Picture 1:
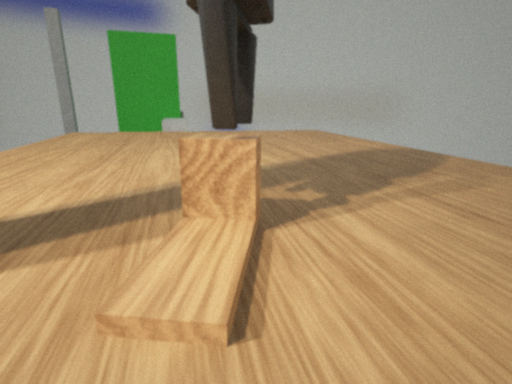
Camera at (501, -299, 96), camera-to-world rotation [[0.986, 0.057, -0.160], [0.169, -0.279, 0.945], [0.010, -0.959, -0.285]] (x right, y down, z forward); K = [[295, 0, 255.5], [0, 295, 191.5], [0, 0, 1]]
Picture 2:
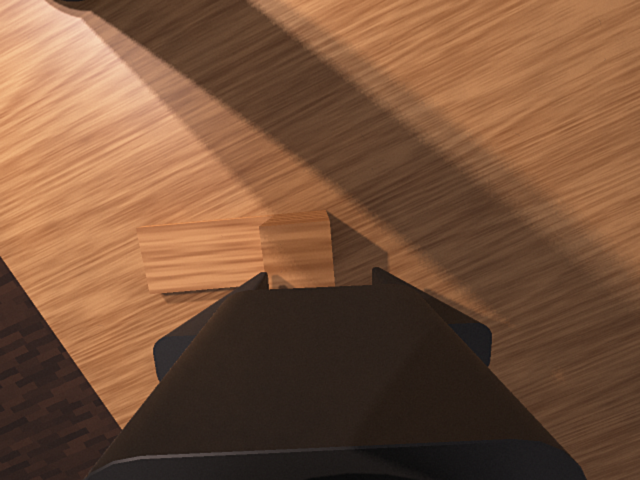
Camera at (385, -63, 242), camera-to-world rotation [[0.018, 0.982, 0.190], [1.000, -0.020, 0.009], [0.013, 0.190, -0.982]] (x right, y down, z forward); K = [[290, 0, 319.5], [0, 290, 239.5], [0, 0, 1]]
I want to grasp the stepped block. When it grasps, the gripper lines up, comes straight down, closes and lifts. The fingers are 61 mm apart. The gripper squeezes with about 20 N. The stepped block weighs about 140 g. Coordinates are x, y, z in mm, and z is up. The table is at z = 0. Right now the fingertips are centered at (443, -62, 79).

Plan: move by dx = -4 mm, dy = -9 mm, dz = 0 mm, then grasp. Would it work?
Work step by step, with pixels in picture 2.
Open fingertips: (252, 279) and (356, 274)
Their height above the table: 79 mm
Way in: clear.
Between the pads: nothing. They close 7 mm short of it.
Answer: No
